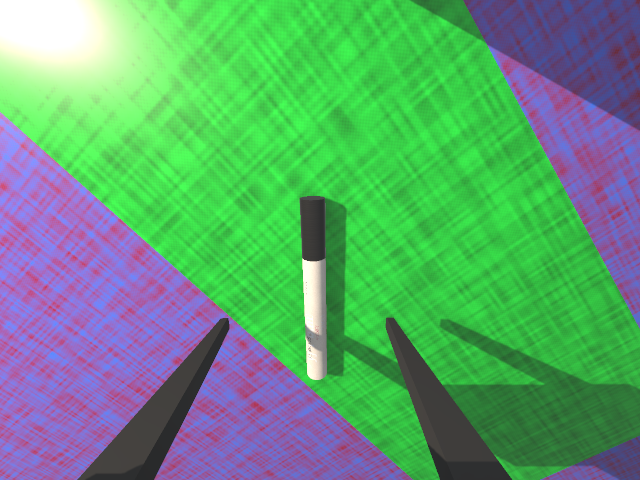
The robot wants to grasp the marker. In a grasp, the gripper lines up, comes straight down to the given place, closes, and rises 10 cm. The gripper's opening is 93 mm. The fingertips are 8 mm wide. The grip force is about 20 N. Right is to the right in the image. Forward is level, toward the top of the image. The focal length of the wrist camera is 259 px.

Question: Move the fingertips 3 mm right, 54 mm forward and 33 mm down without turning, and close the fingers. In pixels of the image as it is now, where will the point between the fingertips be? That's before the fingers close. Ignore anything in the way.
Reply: (313, 219)

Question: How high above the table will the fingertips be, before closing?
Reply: 9 mm

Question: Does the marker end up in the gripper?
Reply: Yes.

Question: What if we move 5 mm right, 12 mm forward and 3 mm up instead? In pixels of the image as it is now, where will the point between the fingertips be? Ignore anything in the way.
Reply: (315, 308)

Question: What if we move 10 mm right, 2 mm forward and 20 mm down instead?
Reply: (324, 301)
